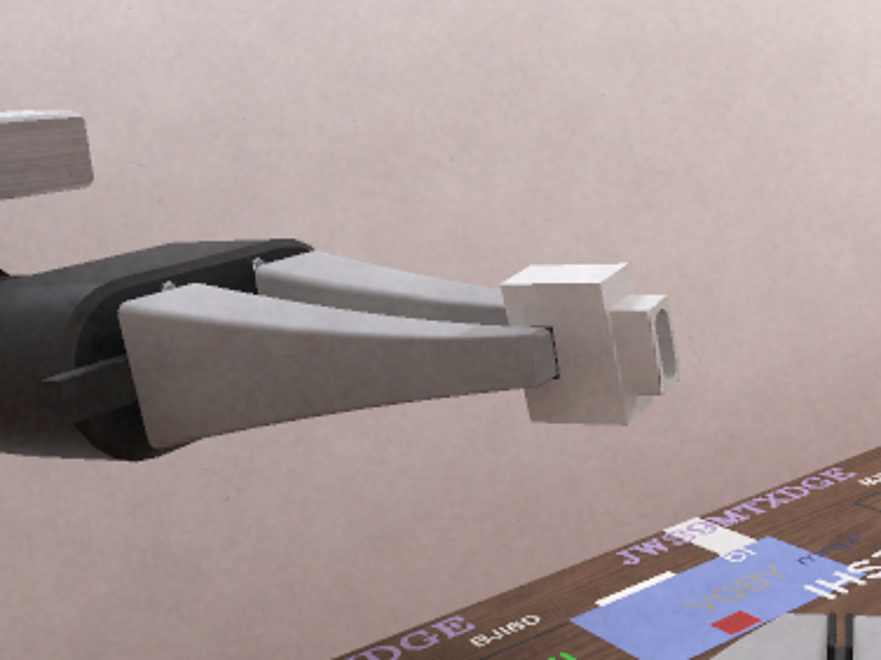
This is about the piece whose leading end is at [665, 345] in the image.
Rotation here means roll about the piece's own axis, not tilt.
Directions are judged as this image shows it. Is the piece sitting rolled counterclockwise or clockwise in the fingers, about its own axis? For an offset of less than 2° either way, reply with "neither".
Counterclockwise

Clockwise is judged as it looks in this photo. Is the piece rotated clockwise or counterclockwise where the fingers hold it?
Counterclockwise
